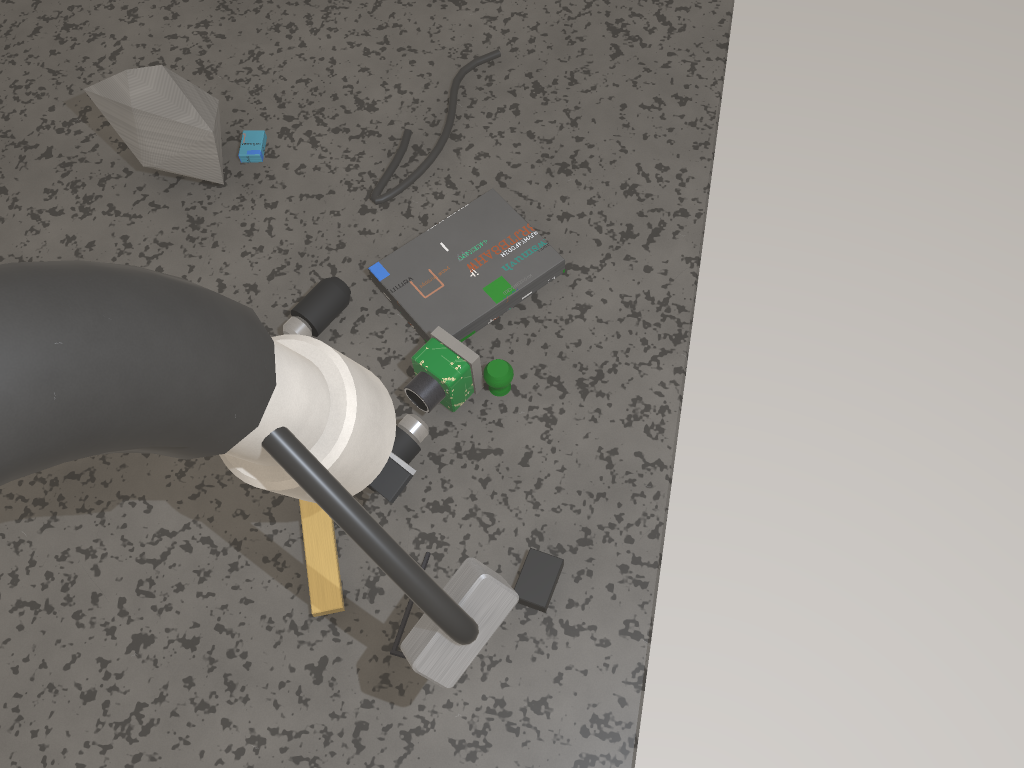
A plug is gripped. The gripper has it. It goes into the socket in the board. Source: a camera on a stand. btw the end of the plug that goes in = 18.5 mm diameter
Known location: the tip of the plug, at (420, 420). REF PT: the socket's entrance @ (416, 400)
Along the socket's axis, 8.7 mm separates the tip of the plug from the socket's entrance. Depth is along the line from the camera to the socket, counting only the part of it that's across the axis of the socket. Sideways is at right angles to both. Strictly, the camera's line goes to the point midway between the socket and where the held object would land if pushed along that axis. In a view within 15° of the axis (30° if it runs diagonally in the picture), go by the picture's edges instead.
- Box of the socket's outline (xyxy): [405, 389, 427, 411]
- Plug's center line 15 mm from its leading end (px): (404, 438)
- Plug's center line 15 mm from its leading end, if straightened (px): (404, 437)
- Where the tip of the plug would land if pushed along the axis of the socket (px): (429, 411)
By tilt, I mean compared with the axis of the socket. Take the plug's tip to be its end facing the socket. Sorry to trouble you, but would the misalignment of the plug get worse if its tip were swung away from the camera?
No
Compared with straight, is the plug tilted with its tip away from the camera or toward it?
It's tilted with its tip toward the camera.
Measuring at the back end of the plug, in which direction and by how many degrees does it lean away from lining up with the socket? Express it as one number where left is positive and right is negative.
-3°
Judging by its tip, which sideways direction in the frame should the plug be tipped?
Right
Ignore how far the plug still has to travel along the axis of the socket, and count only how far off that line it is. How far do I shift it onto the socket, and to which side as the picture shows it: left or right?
11 mm to the left
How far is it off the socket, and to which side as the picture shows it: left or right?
11 mm to the right
